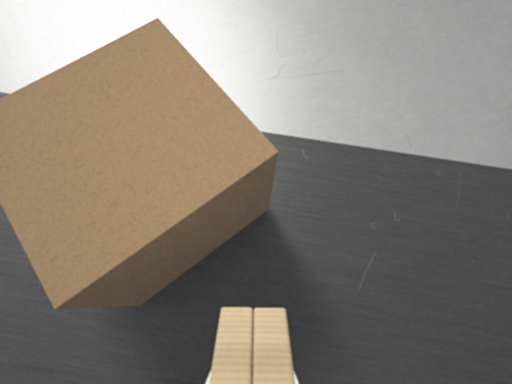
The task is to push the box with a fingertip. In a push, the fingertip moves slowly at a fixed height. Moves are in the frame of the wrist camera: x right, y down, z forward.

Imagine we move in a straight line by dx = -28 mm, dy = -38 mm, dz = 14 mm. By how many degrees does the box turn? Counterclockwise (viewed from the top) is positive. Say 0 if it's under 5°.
0

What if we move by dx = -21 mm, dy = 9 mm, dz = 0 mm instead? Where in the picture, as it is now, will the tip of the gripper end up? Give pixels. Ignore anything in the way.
(194, 343)

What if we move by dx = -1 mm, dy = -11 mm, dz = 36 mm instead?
(251, 261)

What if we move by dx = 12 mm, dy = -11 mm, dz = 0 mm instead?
(286, 285)

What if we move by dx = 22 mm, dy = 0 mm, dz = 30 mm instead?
(302, 288)

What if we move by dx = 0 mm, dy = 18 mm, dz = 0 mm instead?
(253, 369)

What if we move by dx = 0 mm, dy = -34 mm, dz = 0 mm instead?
(253, 221)

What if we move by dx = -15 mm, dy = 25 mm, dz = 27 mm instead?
(220, 346)
